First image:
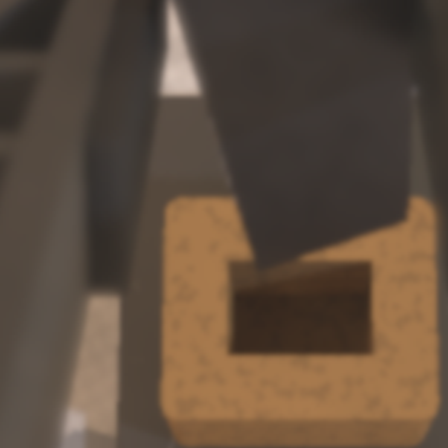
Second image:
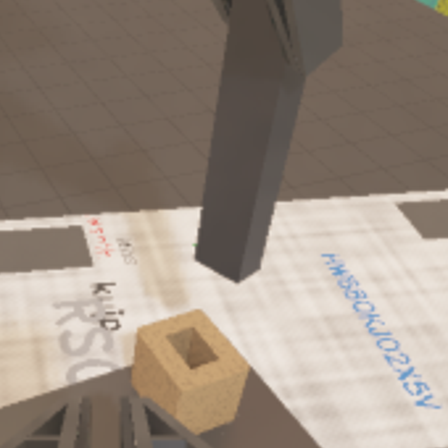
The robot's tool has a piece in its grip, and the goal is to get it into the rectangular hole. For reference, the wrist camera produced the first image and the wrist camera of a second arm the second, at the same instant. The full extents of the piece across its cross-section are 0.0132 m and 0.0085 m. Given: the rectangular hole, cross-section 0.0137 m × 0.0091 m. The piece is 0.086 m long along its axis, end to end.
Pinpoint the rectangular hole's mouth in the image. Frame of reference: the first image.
[300, 306]
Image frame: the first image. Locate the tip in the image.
[316, 201]
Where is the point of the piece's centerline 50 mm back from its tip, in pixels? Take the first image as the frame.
[290, 16]
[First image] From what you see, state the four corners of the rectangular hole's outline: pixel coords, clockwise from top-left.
[227, 259], [372, 259], [373, 355], [226, 355]
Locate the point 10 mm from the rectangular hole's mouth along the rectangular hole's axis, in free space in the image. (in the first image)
[300, 287]
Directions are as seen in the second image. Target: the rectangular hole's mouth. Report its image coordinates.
[192, 347]
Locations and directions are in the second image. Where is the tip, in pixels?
[226, 266]
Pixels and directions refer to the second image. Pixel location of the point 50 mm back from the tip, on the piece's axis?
[270, 37]
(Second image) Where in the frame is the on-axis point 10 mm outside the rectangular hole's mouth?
[197, 319]
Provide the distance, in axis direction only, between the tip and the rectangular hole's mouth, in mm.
26.3 mm
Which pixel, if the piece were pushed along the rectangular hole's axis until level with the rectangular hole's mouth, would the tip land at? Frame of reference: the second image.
[208, 346]
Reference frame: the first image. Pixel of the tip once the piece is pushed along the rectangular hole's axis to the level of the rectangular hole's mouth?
[313, 262]
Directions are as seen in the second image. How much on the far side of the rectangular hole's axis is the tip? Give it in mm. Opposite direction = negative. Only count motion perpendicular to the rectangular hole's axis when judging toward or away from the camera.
1.7
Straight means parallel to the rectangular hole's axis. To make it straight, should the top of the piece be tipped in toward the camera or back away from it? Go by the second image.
It should be tipped 2 degrees in toward the camera.
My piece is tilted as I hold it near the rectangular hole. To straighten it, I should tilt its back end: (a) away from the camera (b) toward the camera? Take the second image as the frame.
b
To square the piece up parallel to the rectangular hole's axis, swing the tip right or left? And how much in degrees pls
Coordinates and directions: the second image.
left, 1°
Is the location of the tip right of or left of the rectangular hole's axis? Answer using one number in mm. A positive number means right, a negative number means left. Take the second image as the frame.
4.1
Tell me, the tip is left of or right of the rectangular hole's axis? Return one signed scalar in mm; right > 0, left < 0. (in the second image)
4.1
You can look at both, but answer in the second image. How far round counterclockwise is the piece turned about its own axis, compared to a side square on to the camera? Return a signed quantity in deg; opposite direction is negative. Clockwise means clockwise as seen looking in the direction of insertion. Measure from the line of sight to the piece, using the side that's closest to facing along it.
-32
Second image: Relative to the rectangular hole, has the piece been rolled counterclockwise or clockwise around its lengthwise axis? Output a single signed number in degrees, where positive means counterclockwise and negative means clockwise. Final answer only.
19
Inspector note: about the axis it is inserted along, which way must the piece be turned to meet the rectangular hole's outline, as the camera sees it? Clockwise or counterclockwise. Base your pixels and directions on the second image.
clockwise
